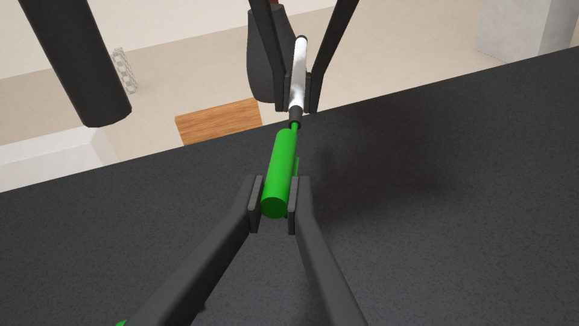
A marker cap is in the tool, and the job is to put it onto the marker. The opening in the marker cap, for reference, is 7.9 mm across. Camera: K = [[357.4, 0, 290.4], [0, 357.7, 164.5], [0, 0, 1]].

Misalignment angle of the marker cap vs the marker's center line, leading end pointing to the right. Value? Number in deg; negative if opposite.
2
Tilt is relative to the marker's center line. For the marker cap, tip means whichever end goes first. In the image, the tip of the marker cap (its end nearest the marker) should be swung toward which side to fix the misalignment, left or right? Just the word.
left
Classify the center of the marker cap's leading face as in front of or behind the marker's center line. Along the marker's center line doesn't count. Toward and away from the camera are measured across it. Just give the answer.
In front
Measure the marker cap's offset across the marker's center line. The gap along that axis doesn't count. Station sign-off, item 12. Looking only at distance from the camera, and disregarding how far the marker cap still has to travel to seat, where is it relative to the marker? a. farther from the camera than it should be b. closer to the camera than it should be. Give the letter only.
b
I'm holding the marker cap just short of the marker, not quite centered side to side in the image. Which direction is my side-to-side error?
Leftward.
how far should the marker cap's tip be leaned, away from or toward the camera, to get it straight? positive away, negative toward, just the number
-7°
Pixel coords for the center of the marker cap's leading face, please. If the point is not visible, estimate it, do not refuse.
(287, 137)
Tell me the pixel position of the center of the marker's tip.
(293, 136)
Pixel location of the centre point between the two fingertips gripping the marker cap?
(278, 187)
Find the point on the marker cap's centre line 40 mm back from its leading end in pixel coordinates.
(276, 192)
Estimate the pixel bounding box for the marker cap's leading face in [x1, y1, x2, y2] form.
[276, 128, 297, 147]
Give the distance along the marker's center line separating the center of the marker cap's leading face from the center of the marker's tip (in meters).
0.005 m
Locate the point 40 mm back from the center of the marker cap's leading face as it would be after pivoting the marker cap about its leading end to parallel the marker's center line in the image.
(280, 202)
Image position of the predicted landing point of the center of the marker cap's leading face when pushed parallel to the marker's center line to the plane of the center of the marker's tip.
(287, 130)
